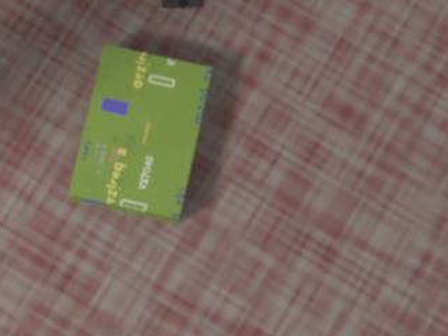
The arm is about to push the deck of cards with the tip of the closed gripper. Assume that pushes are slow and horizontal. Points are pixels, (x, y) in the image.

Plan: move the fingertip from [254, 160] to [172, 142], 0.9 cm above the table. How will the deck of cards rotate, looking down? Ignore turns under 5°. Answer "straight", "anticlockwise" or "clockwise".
straight
